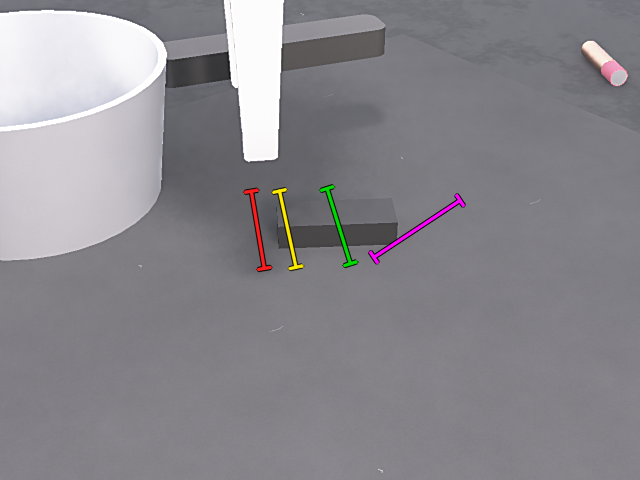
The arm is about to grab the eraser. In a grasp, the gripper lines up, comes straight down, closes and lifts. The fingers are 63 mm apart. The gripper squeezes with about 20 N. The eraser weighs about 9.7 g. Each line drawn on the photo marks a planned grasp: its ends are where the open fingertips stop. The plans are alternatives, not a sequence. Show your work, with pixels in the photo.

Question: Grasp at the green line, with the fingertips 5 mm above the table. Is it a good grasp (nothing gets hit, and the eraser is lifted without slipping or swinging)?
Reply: Open fingertips: (327, 188) and (350, 263)
Way in: clear.
The fingers overlap it by 6 mm from their tips.
Width at the pads: 21 mm
Once gripped, the pads press on it head-on.
Weight: about 9.7 g
Center of mass: (336, 223), 1 mm horizontally from the middle of where it's gripped
The pads can hold that.
Answer: Yes.

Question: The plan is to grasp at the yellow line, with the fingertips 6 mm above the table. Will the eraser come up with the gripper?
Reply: Open fingertips: (279, 191) and (295, 267)
Way in: clear.
The fingers overlap it by 5 mm from their tips.
Width at the pads: 20 mm
Once gripped, the pads press on it head-on.
Weight: about 9.7 g
Center of mass: (336, 223), 22 mm horizontally from the middle of where it's gripped
The pads can hold that.
Answer: Yes.
